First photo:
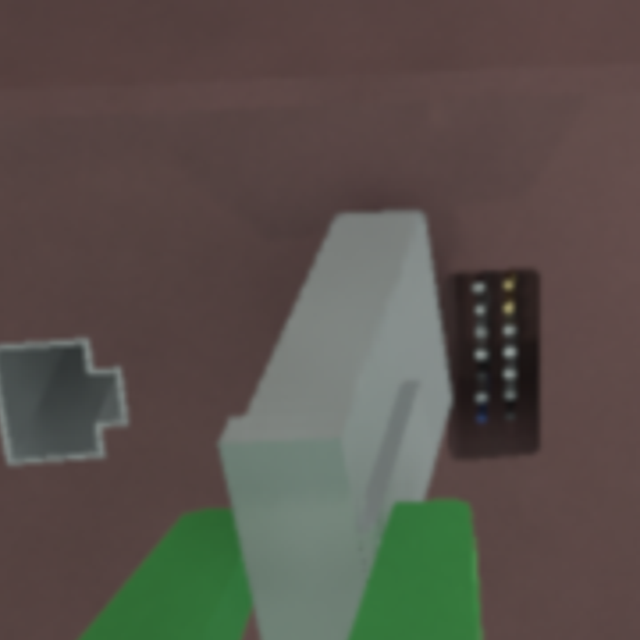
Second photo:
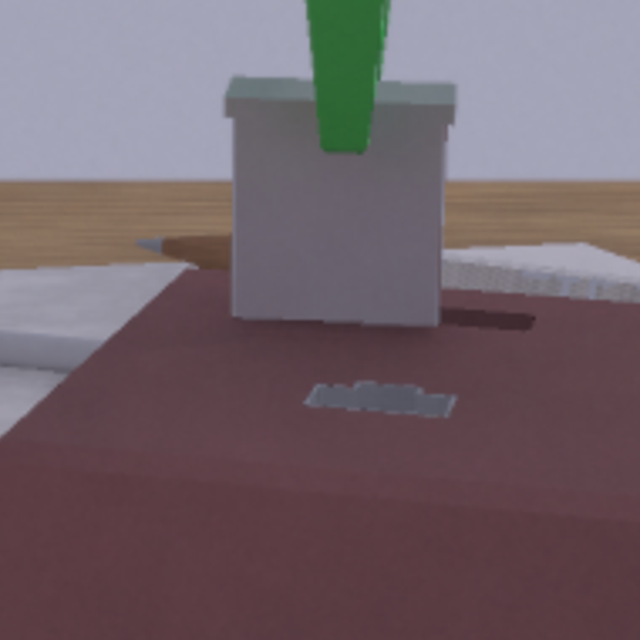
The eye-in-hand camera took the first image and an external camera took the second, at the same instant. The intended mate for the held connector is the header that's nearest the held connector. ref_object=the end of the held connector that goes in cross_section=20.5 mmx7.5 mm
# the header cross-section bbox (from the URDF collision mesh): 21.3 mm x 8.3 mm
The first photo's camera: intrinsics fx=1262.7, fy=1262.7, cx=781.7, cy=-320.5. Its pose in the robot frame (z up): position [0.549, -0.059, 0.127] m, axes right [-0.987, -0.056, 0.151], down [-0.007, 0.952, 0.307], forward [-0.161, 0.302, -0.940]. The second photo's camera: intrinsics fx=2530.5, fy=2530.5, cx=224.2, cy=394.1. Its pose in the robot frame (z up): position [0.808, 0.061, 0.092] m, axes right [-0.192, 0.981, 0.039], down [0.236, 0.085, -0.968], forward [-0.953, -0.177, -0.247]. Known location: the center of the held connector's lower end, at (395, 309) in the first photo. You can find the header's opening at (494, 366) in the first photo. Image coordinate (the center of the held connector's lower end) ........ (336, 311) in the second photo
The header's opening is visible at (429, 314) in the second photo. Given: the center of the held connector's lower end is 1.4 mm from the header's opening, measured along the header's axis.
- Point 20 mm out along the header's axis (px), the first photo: (477, 586)
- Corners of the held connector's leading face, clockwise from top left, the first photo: (334, 212), (424, 208), (453, 402), (367, 406)
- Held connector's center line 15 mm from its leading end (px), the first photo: (339, 466)
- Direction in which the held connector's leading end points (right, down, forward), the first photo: [-0.02, -0.30, 0.96]
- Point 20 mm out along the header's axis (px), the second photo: (441, 119)
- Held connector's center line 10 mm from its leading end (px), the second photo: (338, 215)
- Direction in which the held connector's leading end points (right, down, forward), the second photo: [-0.01, 0.93, 0.37]
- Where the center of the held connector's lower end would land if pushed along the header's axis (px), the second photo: (335, 324)
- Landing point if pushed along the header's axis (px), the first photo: (397, 297)
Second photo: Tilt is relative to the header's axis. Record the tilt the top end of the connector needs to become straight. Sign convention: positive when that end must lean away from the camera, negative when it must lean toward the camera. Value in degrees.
8°
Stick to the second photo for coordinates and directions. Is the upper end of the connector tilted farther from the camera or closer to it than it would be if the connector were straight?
closer
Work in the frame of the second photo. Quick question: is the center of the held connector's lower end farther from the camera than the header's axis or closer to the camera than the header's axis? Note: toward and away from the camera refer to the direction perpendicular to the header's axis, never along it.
Closer
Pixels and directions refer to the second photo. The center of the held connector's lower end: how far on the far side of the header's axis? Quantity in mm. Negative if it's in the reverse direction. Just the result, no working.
-7
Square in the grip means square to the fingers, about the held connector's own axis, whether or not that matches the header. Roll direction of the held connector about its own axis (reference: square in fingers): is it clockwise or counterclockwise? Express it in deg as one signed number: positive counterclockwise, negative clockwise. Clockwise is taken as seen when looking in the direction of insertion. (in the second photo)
1
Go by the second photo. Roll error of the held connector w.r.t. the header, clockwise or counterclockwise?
Counterclockwise
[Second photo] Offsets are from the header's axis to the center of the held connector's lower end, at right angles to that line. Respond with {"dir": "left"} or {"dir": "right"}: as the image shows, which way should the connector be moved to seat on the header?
{"dir": "right"}
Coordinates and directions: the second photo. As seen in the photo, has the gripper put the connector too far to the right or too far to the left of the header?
It has put it too far to the left.
